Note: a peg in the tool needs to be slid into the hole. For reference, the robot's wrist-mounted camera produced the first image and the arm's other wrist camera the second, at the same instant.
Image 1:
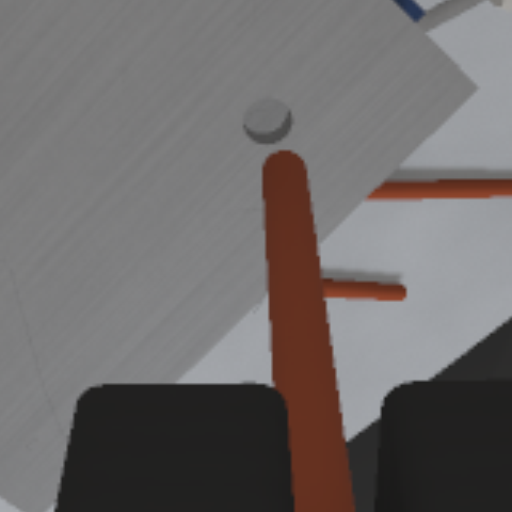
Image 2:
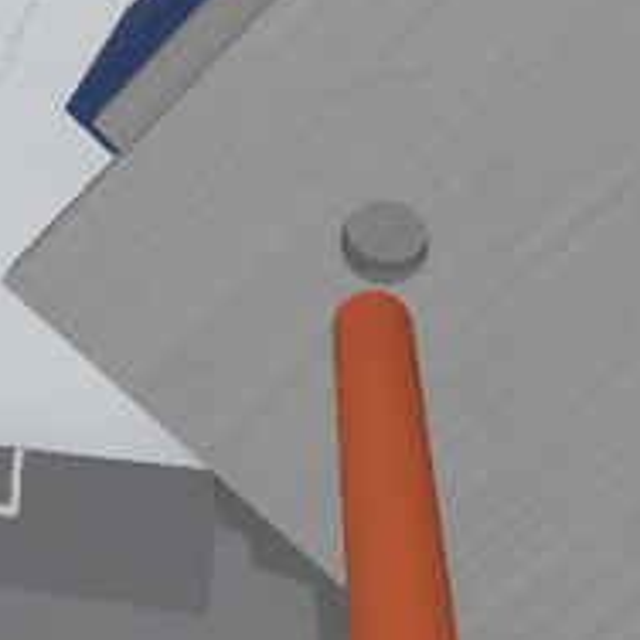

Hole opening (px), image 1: [267, 121]
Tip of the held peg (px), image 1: [284, 171]
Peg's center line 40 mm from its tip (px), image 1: [307, 410]
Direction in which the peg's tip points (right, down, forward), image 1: [-0.03, -0.49, 0.87]
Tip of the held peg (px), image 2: [372, 328]
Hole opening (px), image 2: [384, 243]
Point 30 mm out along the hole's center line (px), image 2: [348, 479]
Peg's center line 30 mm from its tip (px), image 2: [400, 617]
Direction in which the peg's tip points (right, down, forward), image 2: [-0.03, -0.49, 0.87]
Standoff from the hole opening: 13.5 mm
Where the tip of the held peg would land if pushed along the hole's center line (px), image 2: [386, 236]
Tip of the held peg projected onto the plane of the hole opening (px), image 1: [266, 125]
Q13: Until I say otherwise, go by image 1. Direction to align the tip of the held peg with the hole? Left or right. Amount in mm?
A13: Right, 0.2 mm
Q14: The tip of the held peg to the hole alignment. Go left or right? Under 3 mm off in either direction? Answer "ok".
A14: ok
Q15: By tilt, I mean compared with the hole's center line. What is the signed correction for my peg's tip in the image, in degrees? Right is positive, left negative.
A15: -5°
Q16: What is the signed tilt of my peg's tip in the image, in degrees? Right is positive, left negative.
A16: 5°
